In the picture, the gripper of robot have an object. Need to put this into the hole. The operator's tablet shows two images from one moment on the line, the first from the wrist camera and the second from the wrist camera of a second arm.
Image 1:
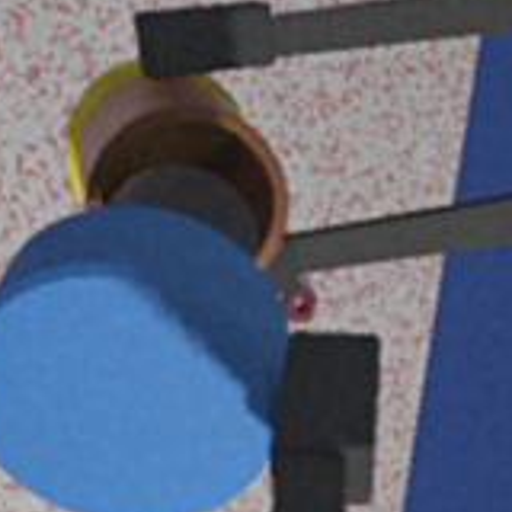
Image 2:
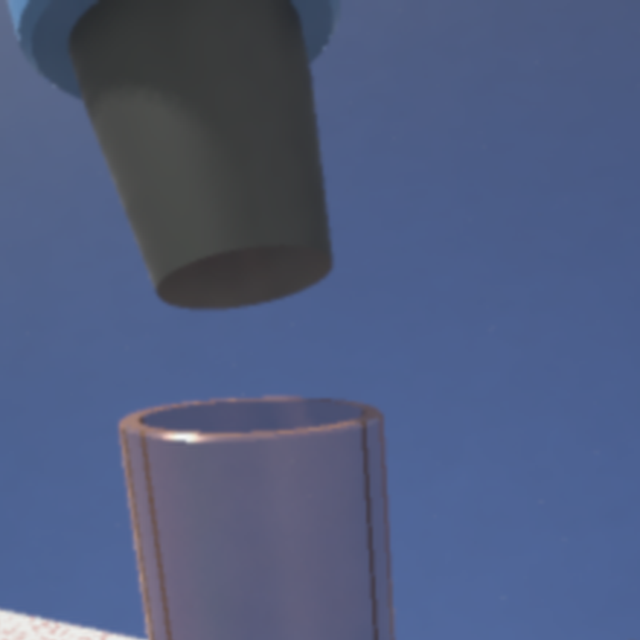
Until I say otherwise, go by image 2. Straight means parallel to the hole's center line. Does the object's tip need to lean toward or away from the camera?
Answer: It needs to lean away from the camera.
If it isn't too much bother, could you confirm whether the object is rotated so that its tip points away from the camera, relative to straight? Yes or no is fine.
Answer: No
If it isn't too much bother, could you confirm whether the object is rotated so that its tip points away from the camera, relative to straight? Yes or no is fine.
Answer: No
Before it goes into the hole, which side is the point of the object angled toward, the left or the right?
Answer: It's angled toward the right.
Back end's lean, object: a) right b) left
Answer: b
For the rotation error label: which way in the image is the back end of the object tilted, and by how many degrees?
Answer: Left, 9°
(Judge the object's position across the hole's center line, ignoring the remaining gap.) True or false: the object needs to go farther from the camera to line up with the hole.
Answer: False
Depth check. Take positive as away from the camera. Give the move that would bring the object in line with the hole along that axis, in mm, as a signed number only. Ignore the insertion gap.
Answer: -2.4
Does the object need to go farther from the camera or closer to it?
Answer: Closer to the camera, by 2.4 mm.
